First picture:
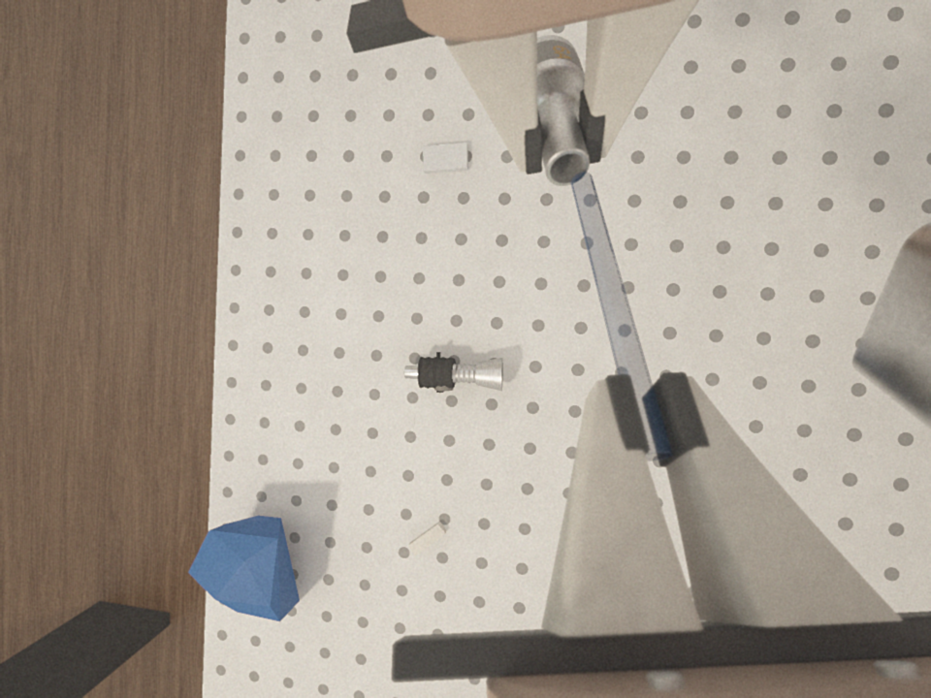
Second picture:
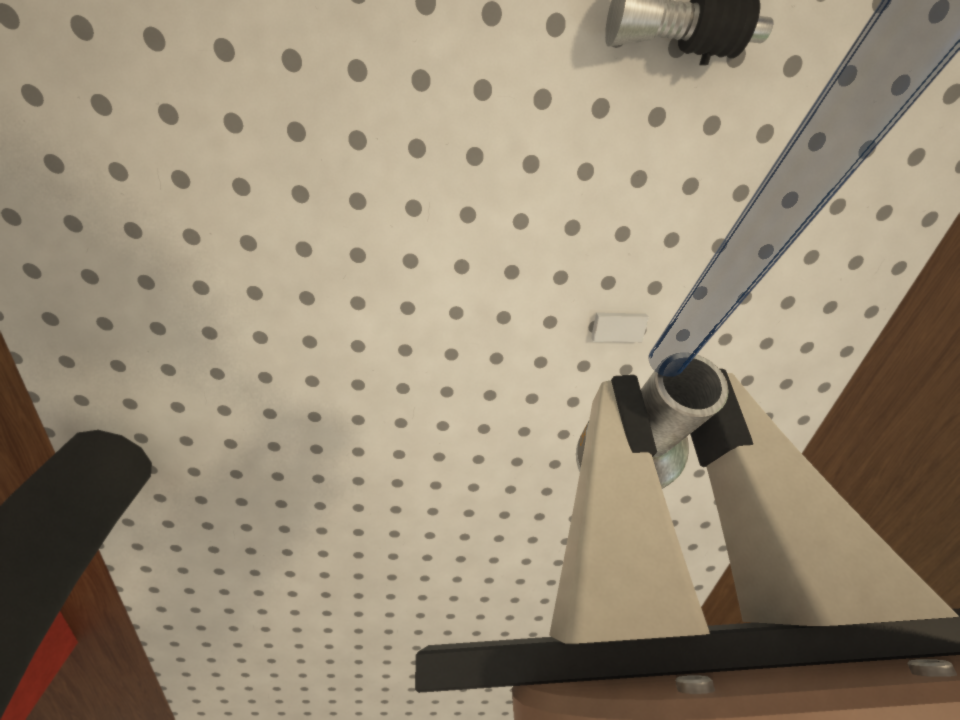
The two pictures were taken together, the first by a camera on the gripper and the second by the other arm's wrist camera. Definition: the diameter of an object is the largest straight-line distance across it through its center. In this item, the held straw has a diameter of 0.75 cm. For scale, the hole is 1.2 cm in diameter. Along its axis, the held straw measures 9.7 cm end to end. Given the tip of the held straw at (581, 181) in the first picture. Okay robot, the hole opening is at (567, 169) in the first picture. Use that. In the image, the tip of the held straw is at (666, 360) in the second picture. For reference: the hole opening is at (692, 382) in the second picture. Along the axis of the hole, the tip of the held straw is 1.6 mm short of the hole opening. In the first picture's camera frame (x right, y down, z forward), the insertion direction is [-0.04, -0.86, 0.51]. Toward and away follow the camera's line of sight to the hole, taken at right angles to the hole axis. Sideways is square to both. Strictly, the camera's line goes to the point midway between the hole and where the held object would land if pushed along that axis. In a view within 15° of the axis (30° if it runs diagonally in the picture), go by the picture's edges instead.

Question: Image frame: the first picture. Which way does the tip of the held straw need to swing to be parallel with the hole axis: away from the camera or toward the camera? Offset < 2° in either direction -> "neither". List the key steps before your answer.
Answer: If it were straight, the held straw would be seen about 42° from end-on
It's seen about 42° from end-on
Its back end leans 42 - 42 = 0°
=> neither
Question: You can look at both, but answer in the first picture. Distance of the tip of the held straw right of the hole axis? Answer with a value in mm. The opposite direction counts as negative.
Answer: 3.4
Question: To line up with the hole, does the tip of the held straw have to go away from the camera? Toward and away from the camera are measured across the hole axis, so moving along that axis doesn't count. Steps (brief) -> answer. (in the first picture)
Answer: The first picture: tip at (581, 181), hole at (567, 169)
The second picture: tip at (666, 360), hole at (692, 382)
Let g be the gap along the axis, d the offset away from the first picture's camera, and s the offset to the right in the first picture
s ≈ 3.4 mm
In the first picture it looks 5.4 mm out along the axis: 0.64 g + 0.77 d - 0.01 s = 5.4
In the second picture it looks -6.7 mm across the axis (right is positive): -0.91 d - 0.42 s = -6.7
Solving: g = 1.5 mm, d = 5.8 mm
=> no
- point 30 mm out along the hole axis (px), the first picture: (583, 232)
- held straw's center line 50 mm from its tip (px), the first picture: (612, 296)
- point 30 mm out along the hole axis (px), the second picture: (771, 299)
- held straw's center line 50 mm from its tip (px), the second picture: (820, 156)
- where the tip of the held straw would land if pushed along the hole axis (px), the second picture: (663, 364)
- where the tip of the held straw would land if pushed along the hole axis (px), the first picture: (580, 178)
